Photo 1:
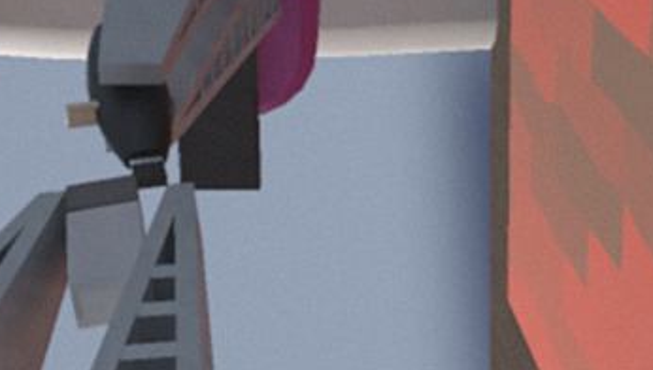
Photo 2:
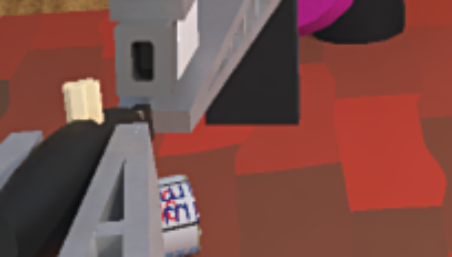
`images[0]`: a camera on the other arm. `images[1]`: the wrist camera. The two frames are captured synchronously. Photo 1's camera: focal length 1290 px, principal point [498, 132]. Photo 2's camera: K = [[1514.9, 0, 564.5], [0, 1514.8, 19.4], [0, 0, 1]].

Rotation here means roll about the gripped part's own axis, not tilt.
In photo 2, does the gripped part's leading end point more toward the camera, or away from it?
away
